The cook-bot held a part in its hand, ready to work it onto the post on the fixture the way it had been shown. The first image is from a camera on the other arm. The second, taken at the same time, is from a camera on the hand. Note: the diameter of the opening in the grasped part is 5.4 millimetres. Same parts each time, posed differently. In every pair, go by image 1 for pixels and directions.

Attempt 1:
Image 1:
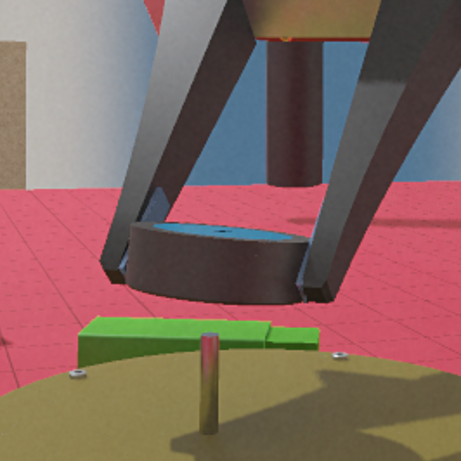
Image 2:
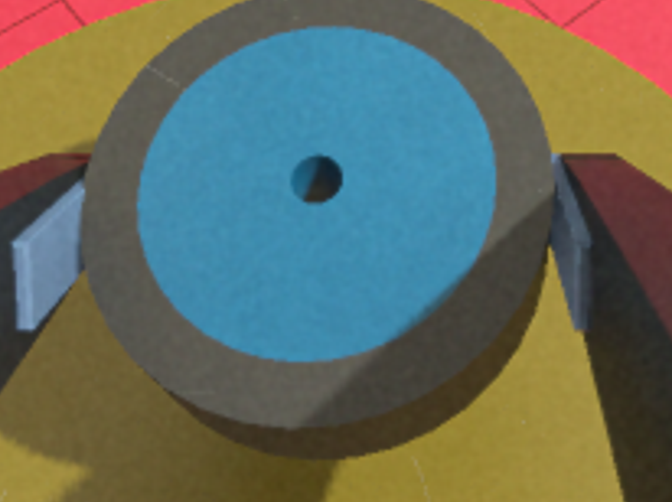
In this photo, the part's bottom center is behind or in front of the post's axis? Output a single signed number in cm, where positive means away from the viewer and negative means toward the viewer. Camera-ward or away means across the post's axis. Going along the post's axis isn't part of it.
0.01
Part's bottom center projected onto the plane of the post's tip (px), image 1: [217, 334]
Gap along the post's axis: 1.14 cm

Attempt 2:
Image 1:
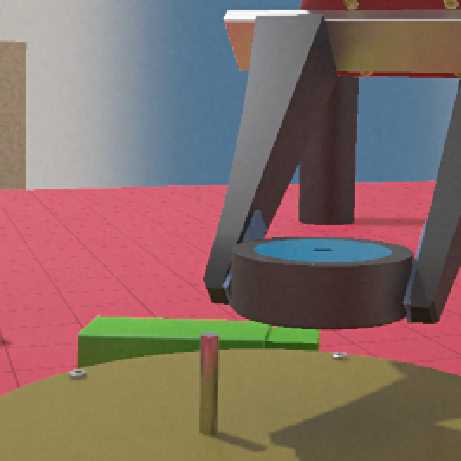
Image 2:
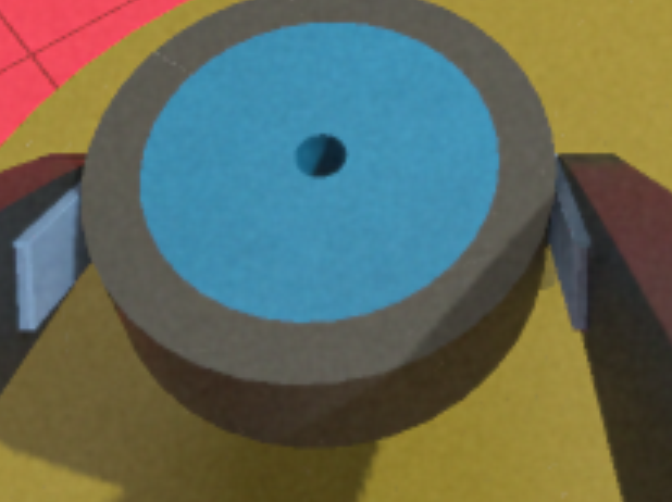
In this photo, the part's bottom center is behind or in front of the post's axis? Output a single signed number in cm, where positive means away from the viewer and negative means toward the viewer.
0.20
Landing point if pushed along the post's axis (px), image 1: [321, 333]
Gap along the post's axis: 0.66 cm

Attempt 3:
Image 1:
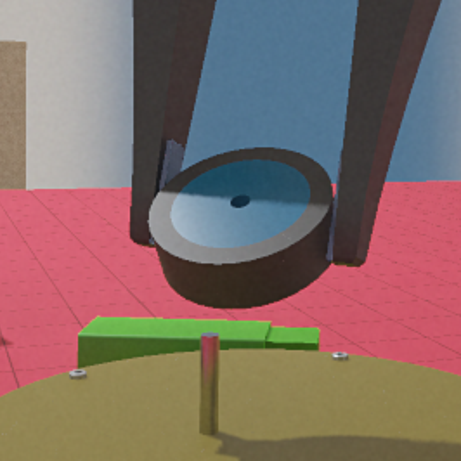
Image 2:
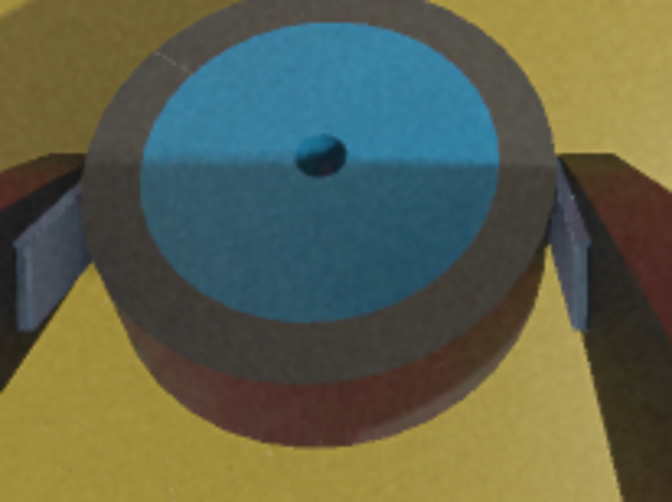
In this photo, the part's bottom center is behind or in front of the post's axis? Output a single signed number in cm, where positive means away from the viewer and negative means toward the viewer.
0.39
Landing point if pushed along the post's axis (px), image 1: [250, 330]
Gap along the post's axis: 2.24 cm

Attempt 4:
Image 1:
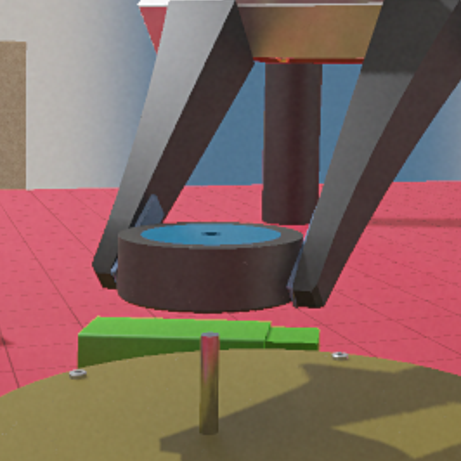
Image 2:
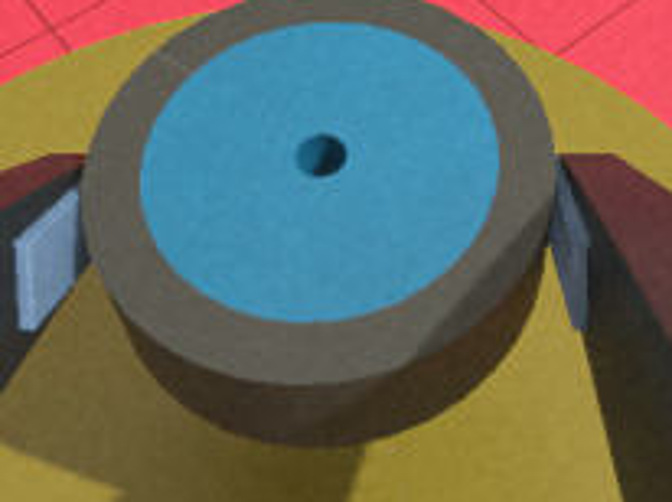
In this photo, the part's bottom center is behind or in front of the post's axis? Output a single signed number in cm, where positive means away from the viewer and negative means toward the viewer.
0.00
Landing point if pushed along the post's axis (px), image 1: [210, 334]
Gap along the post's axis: 1.09 cm

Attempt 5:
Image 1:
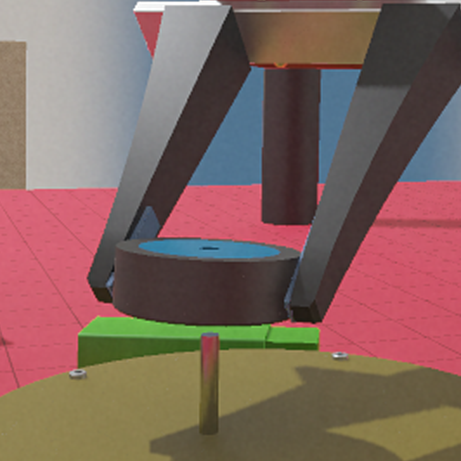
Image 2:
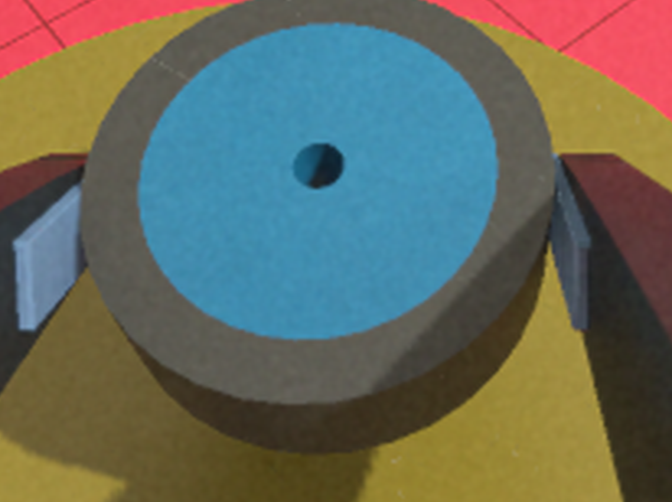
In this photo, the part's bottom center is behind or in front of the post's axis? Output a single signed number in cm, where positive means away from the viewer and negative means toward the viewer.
-0.29
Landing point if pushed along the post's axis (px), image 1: [205, 337]
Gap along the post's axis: 0.74 cm
